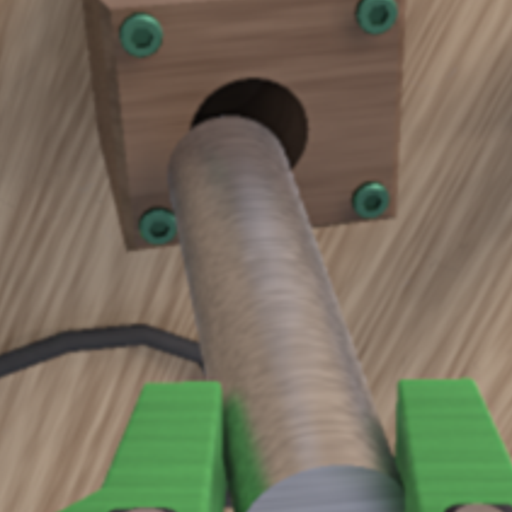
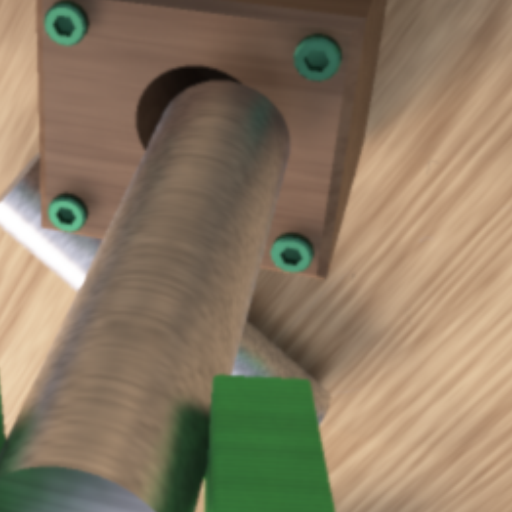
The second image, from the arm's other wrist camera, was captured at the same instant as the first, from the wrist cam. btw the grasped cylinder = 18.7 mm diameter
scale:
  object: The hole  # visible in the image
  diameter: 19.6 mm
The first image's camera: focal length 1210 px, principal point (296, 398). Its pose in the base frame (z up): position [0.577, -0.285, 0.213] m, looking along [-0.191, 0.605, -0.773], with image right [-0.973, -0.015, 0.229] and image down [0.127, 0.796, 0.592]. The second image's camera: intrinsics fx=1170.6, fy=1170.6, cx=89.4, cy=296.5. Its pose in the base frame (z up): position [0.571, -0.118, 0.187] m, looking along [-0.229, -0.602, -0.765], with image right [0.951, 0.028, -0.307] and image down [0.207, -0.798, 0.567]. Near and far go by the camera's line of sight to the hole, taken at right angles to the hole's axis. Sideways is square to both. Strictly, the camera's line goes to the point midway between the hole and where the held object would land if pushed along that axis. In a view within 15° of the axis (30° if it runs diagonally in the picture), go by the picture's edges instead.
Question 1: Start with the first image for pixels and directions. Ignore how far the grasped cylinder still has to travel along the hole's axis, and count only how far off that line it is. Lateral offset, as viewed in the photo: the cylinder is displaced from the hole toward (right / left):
Left
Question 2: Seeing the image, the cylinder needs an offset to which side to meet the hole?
The right
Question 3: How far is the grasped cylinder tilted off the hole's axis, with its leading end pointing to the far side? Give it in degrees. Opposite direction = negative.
-1
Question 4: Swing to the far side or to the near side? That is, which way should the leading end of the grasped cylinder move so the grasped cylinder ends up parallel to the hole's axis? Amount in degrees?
1° to the far side
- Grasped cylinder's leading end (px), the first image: (227, 172)
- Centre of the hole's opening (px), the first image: (249, 135)
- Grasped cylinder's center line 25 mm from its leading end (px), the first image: (250, 257)
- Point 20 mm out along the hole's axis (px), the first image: (276, 193)
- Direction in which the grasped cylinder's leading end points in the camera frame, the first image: [-0.18, -0.63, 0.76]
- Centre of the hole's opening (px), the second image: (199, 127)
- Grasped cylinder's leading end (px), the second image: (223, 142)
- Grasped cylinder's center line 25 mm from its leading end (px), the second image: (190, 232)
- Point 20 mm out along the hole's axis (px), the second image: (164, 195)
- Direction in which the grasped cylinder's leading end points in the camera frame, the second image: [0.26, -0.55, 0.80]
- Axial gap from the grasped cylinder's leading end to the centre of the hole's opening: 7.3 mm
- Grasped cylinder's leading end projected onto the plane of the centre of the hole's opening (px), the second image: (234, 119)
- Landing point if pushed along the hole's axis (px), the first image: (218, 151)
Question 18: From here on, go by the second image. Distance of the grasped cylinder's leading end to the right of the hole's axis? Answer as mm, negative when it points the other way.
4.1
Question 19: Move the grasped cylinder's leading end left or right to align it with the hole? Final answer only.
Left
